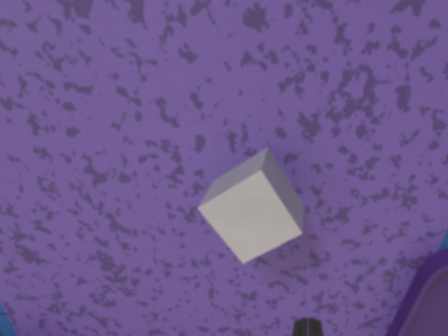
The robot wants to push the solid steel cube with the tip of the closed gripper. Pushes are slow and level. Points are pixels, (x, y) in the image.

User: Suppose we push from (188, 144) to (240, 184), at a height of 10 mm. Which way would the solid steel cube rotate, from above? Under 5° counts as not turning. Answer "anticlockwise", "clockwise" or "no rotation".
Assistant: no rotation

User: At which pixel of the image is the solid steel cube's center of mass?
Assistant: (255, 205)

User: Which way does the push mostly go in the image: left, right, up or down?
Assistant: right
